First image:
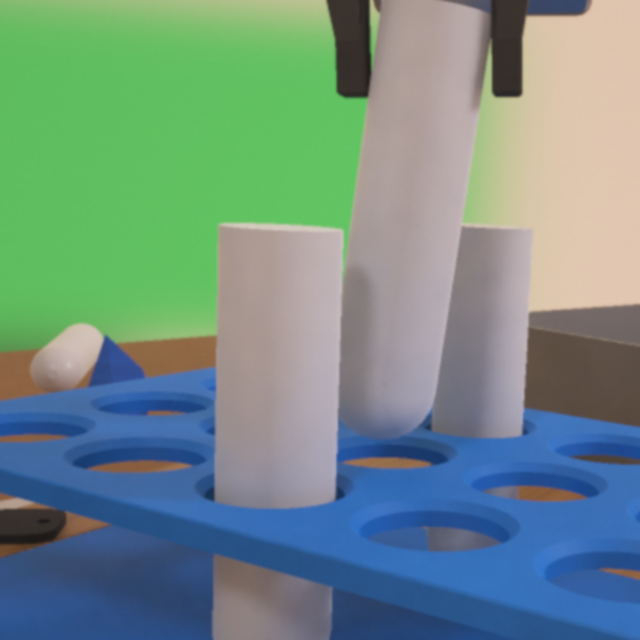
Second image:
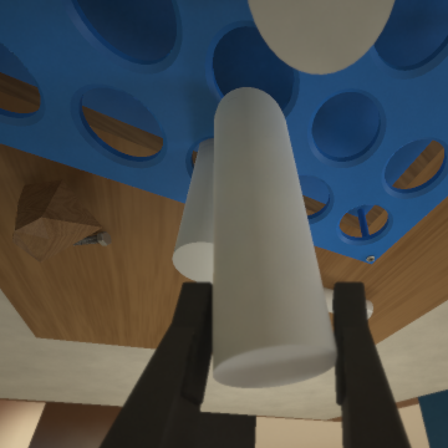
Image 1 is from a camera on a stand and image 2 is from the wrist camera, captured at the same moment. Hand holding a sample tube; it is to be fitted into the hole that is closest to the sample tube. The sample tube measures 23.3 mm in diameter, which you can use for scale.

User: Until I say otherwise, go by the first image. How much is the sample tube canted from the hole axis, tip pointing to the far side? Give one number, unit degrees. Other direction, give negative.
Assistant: +1.1
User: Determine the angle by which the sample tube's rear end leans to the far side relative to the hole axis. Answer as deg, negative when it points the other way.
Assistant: -1.1
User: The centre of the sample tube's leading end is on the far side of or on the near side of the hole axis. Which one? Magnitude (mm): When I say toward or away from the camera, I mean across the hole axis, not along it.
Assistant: 6.9 mm to the near side
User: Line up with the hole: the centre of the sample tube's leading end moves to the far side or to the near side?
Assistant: Far side
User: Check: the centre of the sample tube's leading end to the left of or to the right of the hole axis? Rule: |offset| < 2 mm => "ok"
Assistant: Left
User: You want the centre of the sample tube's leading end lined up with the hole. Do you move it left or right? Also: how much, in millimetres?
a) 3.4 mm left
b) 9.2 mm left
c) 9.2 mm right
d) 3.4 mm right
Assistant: d
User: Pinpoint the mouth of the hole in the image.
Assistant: (389, 450)
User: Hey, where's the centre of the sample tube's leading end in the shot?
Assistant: (375, 436)
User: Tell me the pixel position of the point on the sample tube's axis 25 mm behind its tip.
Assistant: (391, 326)
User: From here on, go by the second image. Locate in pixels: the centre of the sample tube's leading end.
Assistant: (249, 112)
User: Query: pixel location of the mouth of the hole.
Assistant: (253, 81)
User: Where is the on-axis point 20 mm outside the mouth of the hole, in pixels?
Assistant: (250, 112)
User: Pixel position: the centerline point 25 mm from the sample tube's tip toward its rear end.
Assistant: (254, 155)
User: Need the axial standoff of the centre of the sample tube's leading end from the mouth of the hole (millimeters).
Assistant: 4.8
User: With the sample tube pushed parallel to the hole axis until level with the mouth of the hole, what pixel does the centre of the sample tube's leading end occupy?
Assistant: (250, 105)
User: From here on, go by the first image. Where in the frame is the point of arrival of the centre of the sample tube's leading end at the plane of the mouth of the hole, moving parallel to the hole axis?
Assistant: (374, 458)
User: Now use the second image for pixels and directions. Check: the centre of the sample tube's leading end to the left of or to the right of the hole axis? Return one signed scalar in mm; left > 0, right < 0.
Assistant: +0.4
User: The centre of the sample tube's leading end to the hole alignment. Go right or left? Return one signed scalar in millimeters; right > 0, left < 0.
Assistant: +0.4
